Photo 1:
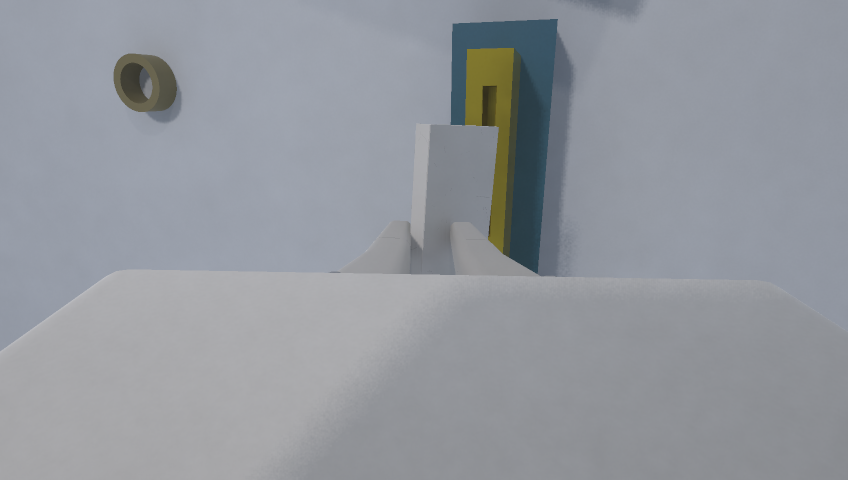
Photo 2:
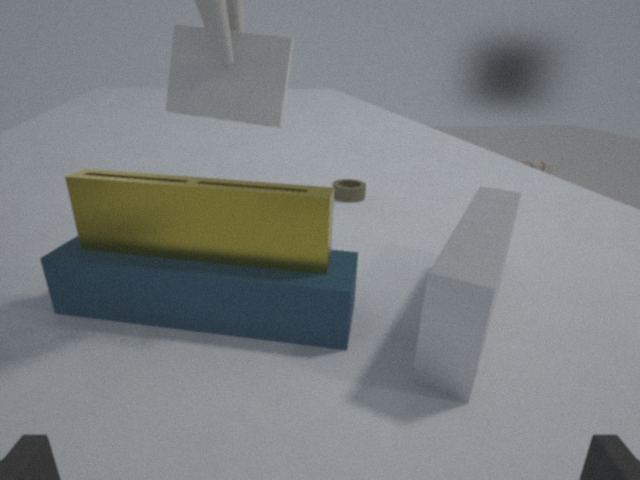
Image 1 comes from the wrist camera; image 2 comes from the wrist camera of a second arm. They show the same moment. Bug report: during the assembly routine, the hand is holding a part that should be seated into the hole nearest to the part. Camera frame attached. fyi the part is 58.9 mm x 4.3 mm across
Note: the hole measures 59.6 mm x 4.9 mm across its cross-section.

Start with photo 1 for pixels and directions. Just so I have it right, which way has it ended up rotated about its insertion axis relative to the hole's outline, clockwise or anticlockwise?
Clockwise

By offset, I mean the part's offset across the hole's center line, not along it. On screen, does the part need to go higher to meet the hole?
Yes

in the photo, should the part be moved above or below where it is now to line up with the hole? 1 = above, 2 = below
1

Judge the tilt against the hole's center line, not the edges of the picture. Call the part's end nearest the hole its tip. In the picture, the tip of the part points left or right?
right

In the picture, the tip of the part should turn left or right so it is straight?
left

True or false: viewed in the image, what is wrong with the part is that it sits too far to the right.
True

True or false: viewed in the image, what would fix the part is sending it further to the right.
False

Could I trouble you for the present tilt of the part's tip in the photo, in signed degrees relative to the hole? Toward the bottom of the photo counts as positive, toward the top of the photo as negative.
+4°

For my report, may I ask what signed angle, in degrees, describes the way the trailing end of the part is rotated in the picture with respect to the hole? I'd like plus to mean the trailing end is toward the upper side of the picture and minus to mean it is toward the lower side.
+4°
